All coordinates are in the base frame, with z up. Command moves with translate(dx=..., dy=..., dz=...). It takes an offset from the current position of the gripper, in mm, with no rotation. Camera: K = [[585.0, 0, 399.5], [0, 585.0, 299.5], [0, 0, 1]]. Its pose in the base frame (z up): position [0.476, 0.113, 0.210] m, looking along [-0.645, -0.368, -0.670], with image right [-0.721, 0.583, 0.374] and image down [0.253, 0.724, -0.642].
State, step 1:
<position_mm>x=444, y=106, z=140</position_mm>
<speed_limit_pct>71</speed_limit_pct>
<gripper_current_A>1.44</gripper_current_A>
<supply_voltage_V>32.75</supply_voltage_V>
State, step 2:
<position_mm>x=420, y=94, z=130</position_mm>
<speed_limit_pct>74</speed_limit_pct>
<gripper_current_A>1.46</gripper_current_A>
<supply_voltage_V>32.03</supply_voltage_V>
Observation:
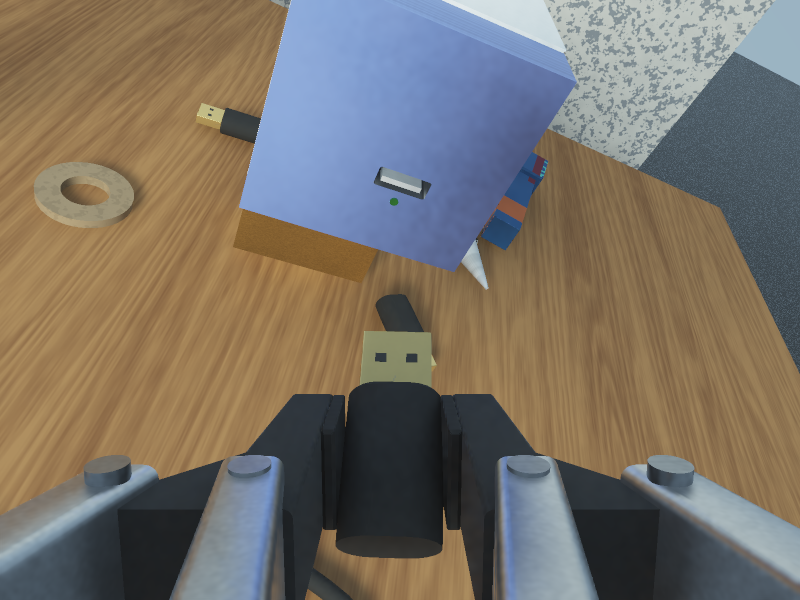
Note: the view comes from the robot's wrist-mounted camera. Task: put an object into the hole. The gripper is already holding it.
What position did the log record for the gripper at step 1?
x=444, y=106, z=140
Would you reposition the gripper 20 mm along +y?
translate(dx=0, dy=20, dz=0)
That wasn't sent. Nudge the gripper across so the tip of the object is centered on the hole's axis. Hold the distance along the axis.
translate(dx=0, dy=0, dz=3)
